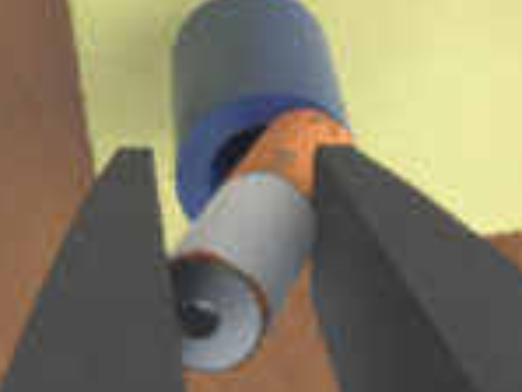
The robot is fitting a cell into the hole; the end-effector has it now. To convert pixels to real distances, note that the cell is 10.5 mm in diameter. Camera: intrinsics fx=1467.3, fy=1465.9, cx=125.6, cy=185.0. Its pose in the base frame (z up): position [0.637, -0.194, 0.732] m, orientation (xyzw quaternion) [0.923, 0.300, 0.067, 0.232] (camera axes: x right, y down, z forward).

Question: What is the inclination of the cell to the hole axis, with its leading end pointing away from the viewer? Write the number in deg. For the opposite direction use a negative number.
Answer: 12
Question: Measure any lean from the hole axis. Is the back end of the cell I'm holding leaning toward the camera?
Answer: Yes.
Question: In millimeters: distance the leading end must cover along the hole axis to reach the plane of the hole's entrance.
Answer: 1.7 mm
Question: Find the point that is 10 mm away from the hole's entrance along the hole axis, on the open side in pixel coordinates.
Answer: (273, 221)
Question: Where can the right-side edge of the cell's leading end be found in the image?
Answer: (354, 150)
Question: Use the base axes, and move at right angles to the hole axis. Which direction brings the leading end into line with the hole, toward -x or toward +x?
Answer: -x
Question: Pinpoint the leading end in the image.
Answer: (308, 155)
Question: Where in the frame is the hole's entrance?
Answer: (267, 177)
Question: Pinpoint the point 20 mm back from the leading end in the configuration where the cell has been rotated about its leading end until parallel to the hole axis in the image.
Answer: (327, 249)
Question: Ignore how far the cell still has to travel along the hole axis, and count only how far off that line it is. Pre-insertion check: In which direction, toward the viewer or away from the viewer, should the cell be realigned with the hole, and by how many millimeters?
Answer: Away from the viewer, 2.7 mm
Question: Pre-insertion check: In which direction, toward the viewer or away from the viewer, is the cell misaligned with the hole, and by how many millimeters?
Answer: Toward the viewer, 2.7 mm
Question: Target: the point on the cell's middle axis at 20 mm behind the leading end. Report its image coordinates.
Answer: (267, 217)
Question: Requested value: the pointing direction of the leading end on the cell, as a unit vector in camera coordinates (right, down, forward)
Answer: [0.31, -0.32, 0.90]
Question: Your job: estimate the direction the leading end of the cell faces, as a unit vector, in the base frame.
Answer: [0.32, 0.05, -0.95]
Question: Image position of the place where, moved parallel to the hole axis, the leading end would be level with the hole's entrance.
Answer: (306, 148)
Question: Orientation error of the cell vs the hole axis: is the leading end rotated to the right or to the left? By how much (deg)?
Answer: right, 15°
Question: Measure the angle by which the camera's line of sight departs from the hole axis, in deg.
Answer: 28°
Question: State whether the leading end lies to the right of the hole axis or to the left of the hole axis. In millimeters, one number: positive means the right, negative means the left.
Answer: 4.8
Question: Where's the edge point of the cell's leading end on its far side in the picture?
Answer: (313, 199)
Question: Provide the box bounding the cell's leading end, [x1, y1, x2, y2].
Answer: [262, 110, 354, 199]
